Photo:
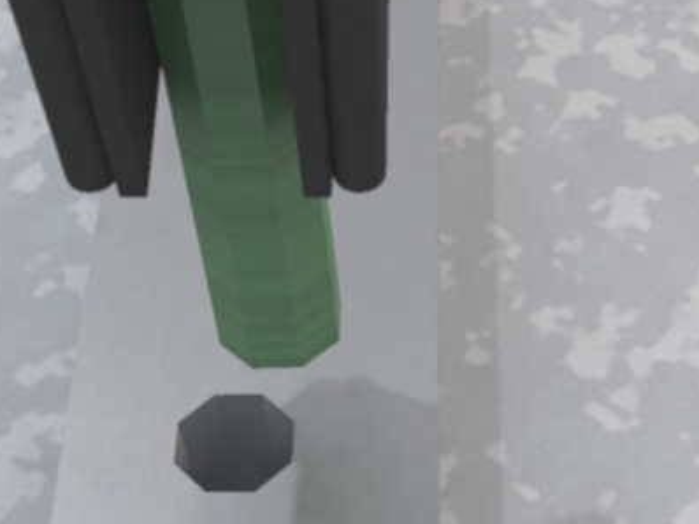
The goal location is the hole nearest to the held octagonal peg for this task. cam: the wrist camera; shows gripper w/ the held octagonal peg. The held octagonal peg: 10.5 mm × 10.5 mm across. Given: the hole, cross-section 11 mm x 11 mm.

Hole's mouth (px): (234, 442)
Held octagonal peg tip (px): (281, 325)
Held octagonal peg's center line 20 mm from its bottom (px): (250, 142)
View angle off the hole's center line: 35°
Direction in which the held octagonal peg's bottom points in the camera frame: [0.05, 0.63, 0.77]
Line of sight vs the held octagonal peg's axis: 46°
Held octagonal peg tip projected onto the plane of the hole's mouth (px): (293, 401)
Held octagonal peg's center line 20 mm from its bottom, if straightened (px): (255, 165)
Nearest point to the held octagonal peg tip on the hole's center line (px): (217, 367)
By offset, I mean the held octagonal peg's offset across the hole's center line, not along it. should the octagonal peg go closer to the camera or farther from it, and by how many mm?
closer to the camera, 3.4 mm
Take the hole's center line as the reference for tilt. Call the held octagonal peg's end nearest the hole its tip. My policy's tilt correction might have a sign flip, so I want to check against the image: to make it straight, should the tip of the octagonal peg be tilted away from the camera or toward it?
The tip should be tilted away from the camera.
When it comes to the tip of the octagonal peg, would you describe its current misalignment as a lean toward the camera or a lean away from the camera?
Toward
